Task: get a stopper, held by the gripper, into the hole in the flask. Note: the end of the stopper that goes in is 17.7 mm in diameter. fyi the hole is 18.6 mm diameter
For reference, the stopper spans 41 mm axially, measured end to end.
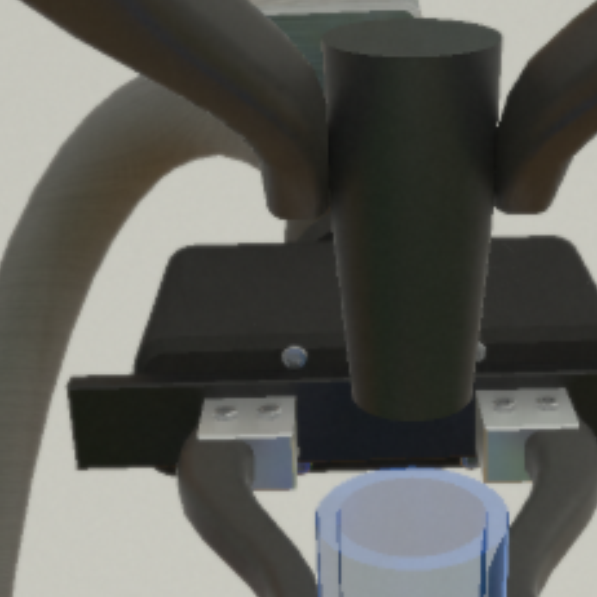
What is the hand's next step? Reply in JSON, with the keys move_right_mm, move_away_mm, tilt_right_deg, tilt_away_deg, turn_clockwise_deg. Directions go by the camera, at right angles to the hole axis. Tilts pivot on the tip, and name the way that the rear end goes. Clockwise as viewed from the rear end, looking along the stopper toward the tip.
{"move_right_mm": 0.0, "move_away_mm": 0.0, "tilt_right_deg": 0, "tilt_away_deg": 0, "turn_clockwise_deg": 0}
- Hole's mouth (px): [412, 515]
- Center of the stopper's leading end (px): [412, 393]
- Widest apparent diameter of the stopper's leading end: 120 px
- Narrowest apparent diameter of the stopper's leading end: 54 px
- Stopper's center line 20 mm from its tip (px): [412, 231]
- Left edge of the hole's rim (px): [337, 515]
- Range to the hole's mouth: 16.8 cm
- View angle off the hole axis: 58°
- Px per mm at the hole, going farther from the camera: 4.3
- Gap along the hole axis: 16.9 mm
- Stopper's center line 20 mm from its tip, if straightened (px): [412, 231]
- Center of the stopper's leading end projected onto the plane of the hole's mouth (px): [412, 515]
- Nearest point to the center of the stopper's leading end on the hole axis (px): [412, 393]
